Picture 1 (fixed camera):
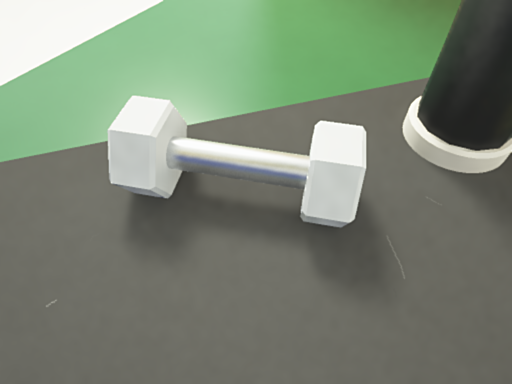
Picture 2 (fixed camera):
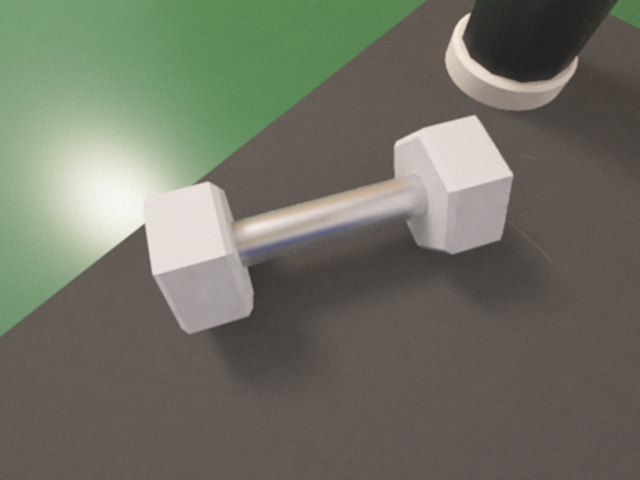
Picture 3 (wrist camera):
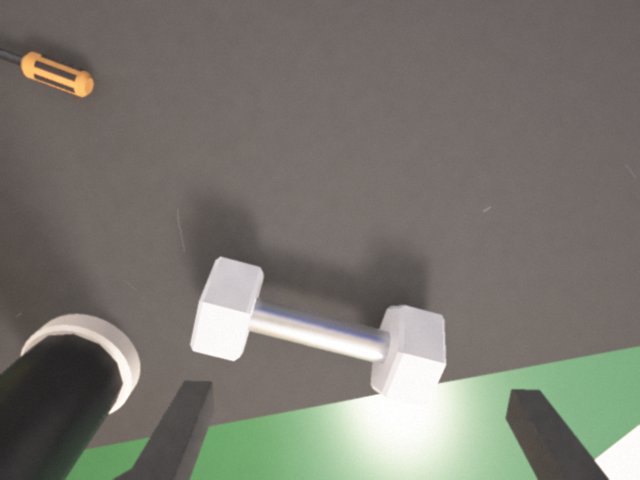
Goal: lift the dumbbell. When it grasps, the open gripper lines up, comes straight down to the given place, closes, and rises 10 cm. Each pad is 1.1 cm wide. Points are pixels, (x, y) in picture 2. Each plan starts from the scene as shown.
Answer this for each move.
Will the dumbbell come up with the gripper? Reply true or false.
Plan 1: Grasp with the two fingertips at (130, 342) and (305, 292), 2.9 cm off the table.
false
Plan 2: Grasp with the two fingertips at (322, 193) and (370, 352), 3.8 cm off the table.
false
